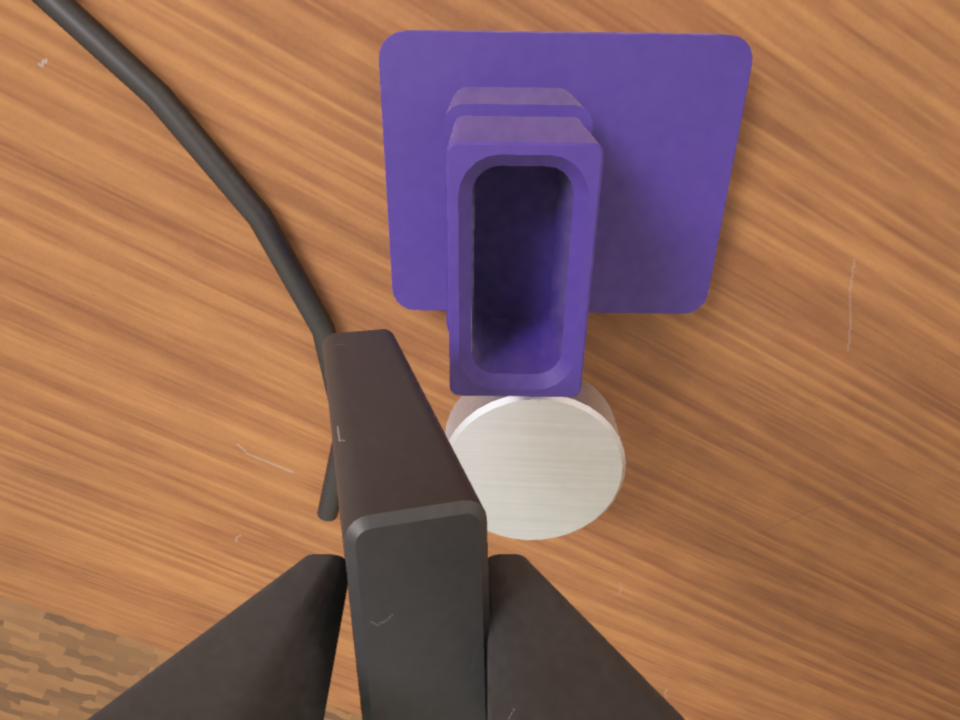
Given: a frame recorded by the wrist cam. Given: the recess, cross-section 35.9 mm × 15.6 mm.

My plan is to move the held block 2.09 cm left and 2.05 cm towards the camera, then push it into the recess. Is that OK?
No. That move goes the wrong way. Swing the held block's tail end 14 deg left and 13 deg away from the camera, pivoting on its tip. Move the held block 2.09 cm right and 2.05 cm towards the camera. Then guide it straight in.
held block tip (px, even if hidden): x=366, y=427
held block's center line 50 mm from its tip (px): x=423, y=666
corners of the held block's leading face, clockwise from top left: x=326, y=337, x=389, y=331, x=401, y=507, x=344, y=516
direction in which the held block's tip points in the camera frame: [-0.26, -0.29, 0.92]
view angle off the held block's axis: 23 deg
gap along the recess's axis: 1.57 cm
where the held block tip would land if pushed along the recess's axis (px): x=381, y=375
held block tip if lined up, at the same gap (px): x=524, y=324
